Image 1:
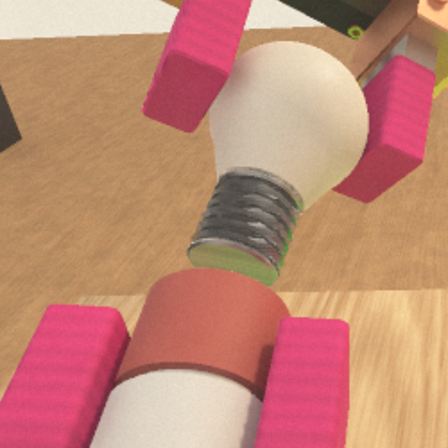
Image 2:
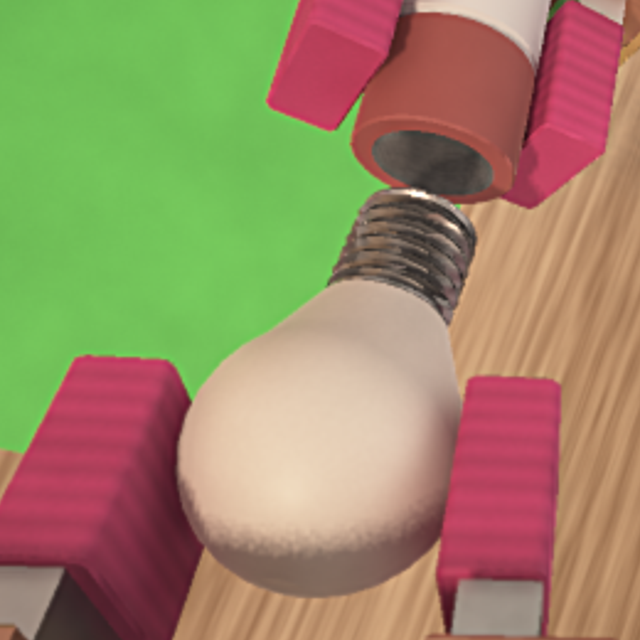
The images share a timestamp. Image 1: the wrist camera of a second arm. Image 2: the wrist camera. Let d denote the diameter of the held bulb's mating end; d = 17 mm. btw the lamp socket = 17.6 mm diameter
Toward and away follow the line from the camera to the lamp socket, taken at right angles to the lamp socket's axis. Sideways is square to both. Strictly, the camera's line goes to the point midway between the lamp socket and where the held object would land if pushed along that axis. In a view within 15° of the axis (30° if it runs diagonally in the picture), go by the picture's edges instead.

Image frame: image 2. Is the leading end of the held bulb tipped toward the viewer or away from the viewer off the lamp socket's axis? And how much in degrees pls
13° away
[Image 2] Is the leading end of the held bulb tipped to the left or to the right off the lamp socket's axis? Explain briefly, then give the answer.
Leading end at (420, 225)
50 mm back along its center line: (290, 561)
If it were straight, that would be at (333, 590)
The difference has a component of 47.4 px to the left
At about 9.16 px/mm, that's 47.4 / 9.16 = 5.2 mm
Its rear end leans asin(5.2 / 50) = 6° that way, so its leading end points to the right
Answer: right
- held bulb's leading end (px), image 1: (231, 268)
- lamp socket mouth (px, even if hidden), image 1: (220, 312)
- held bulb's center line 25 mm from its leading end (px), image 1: (273, 164)
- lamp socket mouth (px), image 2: (433, 164)
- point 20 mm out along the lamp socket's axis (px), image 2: (403, 288)
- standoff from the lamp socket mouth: 10.0 mm
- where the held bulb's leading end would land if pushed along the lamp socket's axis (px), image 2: (435, 165)
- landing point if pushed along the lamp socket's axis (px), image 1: (219, 312)
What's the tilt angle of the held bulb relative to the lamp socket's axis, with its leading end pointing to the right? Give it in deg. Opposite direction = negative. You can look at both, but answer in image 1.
-6
